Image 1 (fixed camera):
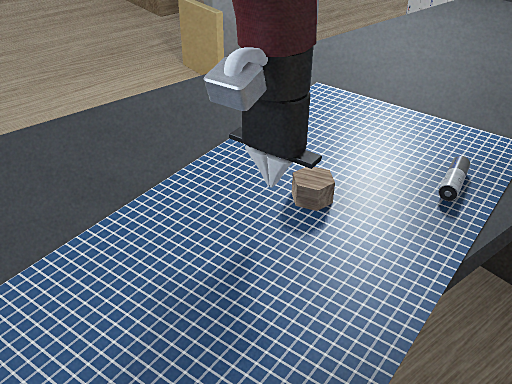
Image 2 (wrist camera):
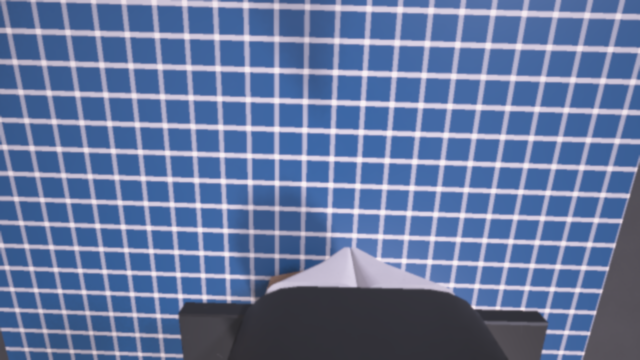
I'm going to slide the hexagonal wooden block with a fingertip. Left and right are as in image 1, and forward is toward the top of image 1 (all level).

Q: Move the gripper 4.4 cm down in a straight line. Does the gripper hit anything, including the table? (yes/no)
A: yes
